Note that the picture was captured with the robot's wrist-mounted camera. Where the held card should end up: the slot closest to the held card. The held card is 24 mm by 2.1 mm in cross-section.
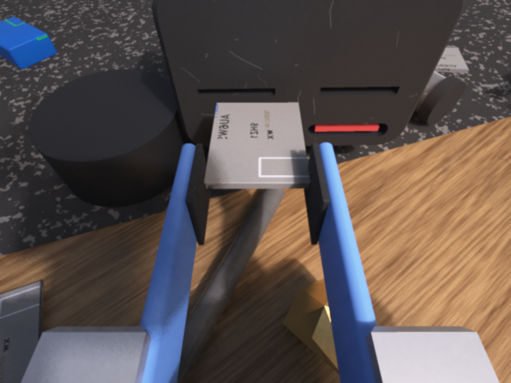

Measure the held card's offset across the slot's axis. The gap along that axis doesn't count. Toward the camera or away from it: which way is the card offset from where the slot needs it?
Toward

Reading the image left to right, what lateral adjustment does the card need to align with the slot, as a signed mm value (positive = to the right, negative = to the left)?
-6.6 mm

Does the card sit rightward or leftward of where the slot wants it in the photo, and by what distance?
Rightward, 6.6 mm

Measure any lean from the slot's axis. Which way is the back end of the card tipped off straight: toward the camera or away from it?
The back end is tipped toward the camera.

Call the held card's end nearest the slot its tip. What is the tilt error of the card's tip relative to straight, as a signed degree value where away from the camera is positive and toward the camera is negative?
+3°

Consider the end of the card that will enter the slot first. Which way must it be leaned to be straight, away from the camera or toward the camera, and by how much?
Toward the camera, 3°
